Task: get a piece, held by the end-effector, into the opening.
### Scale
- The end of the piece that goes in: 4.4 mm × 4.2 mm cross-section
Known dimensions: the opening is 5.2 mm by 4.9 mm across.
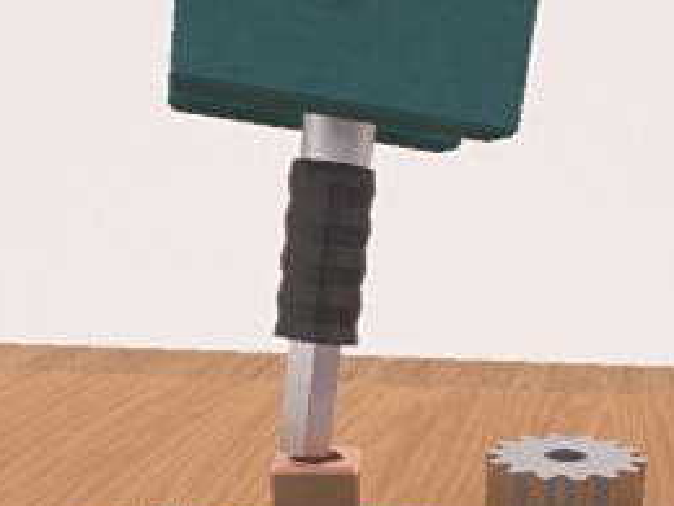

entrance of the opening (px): [317, 456]
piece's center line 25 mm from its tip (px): [336, 151]
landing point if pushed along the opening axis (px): [304, 457]
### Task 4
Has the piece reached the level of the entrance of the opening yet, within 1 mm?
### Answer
yes
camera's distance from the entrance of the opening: 9.5 cm
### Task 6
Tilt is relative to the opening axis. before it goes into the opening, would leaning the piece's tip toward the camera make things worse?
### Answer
yes
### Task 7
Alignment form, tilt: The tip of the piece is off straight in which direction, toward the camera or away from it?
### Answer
The tip is off straight by 3° toward the camera.
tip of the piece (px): [304, 452]
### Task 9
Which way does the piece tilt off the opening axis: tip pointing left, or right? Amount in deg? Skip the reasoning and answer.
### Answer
left, 8 degrees
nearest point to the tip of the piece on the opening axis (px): [316, 452]
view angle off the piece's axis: 79 degrees
